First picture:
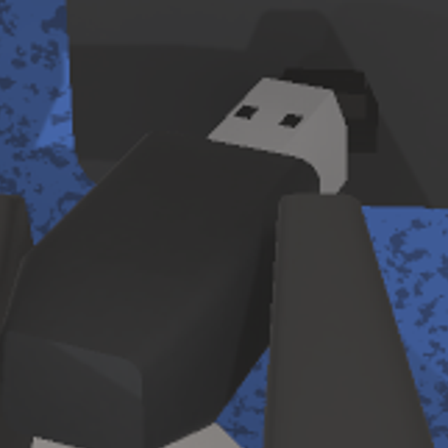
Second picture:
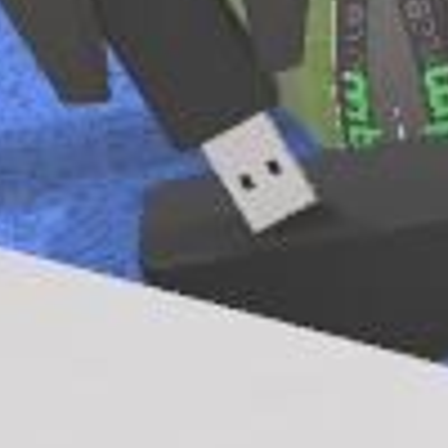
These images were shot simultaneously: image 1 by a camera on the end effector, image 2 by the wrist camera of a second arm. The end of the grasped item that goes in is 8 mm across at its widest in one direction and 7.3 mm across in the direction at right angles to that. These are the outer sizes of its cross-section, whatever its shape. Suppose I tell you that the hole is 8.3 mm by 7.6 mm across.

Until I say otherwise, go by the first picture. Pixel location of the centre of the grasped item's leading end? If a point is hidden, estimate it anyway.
[298, 125]
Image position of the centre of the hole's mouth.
[323, 111]
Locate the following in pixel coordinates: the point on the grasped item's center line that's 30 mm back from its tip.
[110, 348]
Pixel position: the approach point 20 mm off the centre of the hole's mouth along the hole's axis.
[310, 288]
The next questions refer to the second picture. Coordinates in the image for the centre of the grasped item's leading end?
[286, 210]
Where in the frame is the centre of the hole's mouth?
[303, 218]
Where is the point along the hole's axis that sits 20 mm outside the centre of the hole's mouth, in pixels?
[268, 55]
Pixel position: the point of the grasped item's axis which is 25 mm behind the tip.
[169, 22]
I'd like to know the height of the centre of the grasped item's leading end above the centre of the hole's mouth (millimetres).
1 mm
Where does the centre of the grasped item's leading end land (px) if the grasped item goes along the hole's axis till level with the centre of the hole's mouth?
[288, 222]
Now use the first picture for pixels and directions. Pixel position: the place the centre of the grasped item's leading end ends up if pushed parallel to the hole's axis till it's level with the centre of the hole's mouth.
[300, 114]
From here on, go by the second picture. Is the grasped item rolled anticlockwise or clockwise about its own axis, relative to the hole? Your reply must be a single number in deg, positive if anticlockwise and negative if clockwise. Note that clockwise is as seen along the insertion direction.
2
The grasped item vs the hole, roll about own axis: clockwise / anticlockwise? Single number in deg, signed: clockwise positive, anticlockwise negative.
-2
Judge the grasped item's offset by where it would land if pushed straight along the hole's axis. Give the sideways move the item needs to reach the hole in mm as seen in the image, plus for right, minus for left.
+2 mm
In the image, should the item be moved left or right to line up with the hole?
Right
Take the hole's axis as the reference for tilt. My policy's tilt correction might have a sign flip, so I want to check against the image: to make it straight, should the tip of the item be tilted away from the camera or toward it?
The tip should be tilted away from the camera.
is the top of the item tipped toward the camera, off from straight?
no
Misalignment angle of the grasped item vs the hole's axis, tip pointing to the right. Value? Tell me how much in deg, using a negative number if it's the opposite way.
19
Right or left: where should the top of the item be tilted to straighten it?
right
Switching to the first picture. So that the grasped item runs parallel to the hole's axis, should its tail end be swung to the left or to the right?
Right
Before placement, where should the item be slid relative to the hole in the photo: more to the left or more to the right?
It should be slid more to the right.
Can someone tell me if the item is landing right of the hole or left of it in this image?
It's landing left of it.
